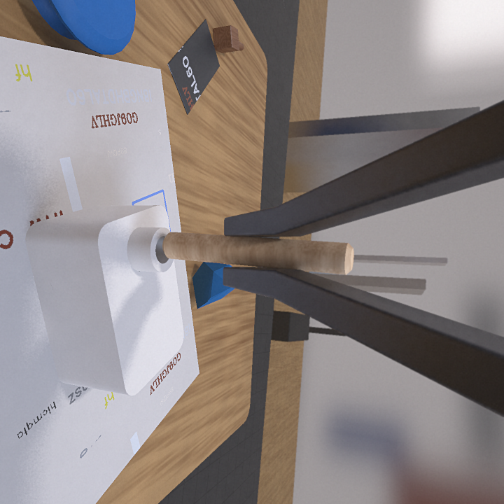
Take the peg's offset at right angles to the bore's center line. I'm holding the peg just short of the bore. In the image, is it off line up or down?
up

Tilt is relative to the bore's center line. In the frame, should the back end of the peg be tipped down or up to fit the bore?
up
